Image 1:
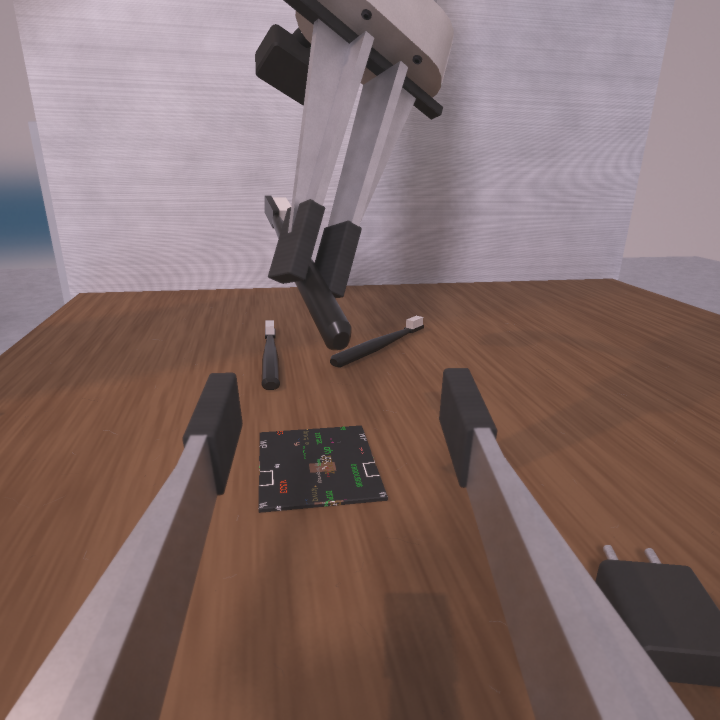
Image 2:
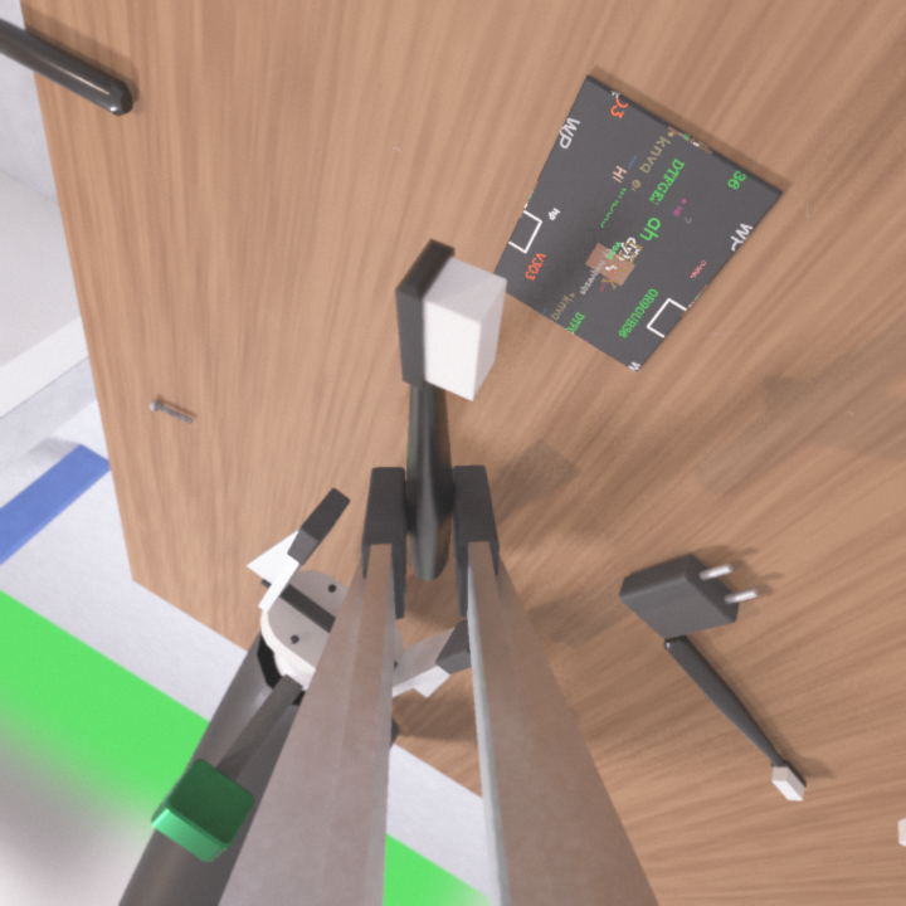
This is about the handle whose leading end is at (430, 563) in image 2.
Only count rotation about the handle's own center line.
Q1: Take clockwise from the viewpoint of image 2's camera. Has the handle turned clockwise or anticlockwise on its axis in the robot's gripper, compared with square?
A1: clockwise
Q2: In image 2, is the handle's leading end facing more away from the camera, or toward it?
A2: away
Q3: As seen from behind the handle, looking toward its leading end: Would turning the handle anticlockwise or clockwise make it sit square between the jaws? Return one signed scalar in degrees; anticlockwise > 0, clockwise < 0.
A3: +28.6
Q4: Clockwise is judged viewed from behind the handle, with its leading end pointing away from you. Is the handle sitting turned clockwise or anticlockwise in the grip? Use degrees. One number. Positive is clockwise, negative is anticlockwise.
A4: +28.6
